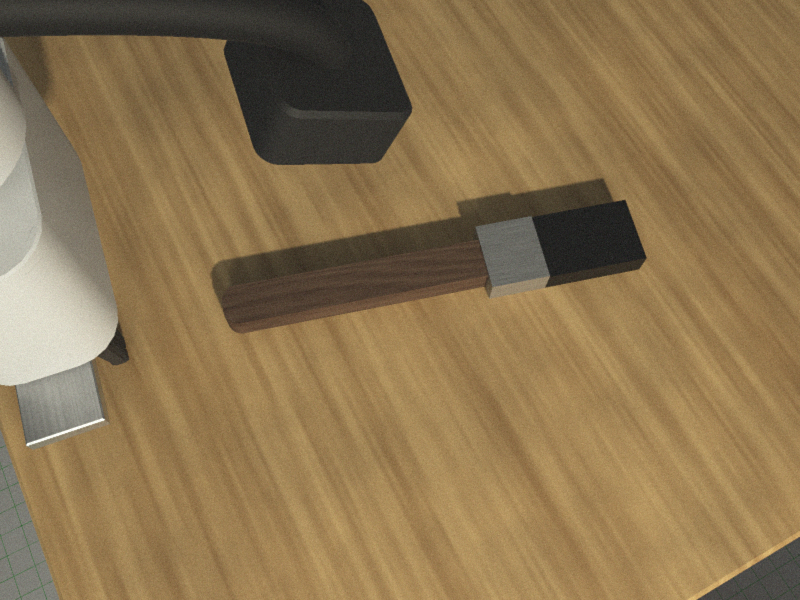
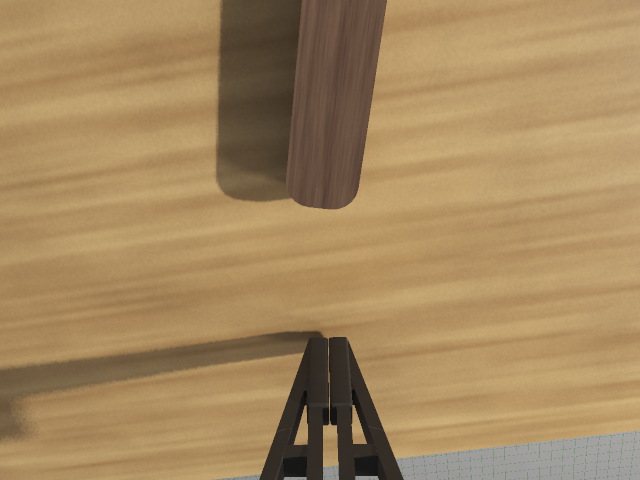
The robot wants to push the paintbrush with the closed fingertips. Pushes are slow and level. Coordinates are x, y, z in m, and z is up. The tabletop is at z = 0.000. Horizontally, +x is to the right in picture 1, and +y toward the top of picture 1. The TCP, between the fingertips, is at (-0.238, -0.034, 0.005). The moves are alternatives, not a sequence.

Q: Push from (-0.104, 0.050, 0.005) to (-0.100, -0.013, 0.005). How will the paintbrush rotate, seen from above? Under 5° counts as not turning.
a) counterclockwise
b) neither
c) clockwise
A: a

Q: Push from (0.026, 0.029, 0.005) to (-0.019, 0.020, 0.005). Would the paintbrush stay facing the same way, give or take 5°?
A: Yes.

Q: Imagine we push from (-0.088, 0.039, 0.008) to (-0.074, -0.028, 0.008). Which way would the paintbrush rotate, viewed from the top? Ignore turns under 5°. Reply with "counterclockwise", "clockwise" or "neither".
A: clockwise

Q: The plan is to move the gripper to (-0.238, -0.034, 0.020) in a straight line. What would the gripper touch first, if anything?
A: Nothing

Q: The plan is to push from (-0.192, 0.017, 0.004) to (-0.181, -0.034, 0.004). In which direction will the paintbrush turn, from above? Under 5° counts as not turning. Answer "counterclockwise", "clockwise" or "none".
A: counterclockwise

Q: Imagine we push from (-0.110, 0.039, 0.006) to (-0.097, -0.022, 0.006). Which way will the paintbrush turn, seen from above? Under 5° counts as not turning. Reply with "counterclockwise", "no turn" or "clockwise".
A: counterclockwise

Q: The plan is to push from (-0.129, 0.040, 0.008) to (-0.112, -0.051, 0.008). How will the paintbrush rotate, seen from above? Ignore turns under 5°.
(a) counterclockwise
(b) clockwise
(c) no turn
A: a

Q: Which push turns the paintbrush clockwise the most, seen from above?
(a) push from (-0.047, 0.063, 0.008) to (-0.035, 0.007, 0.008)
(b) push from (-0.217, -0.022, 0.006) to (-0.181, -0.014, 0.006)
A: (a)

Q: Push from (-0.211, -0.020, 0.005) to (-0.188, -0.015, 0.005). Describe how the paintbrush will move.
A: It slides along with almost no turn.

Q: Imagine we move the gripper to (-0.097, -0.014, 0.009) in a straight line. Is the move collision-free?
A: No.
